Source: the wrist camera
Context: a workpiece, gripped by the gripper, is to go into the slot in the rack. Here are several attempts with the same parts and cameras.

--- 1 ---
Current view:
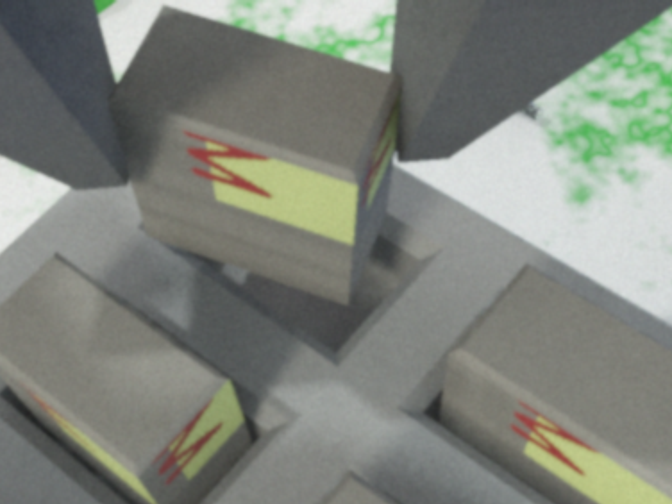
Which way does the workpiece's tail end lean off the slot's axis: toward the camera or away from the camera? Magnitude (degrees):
Toward, 5 degrees
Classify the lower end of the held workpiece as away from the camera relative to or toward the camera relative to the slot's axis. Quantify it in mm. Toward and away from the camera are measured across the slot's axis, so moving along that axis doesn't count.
Away, 1 mm
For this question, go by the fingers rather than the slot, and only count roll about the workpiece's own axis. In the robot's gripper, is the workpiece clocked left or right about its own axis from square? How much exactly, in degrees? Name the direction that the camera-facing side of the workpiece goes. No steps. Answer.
Left, 27 degrees
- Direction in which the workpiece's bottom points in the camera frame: [0.01, 0.34, 0.94]

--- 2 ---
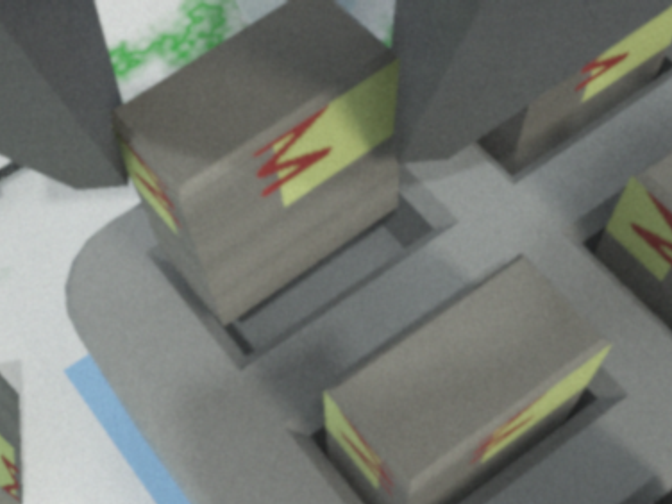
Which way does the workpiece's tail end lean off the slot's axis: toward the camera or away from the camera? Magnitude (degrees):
Away, 2 degrees
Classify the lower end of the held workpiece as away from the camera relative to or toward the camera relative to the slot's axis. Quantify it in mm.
0 mm
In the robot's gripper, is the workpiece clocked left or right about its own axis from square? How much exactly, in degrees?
Right, 32 degrees
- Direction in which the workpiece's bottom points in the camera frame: [0.09, 0.38, 0.92]
